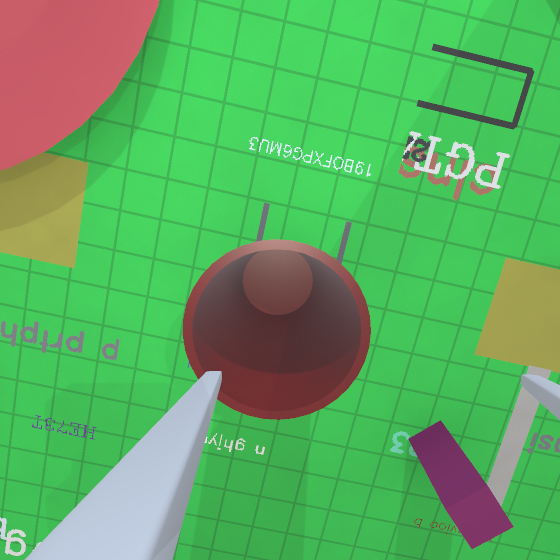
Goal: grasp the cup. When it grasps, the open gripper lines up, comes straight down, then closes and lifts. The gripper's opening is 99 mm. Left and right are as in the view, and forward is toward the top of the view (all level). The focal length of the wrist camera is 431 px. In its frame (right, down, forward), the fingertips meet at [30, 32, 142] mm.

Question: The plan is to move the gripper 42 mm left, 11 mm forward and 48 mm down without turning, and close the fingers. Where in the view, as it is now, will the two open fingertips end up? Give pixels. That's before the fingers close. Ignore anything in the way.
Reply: [139, 305] and [367, 308]

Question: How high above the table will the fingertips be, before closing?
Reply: 68 mm

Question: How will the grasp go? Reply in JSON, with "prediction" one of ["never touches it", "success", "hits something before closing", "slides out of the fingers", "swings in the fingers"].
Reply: {"prediction": "success"}

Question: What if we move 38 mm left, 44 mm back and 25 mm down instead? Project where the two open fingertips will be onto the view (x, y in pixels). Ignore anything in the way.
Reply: [138, 452] and [380, 455]

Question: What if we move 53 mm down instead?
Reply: [237, 327] and [456, 330]
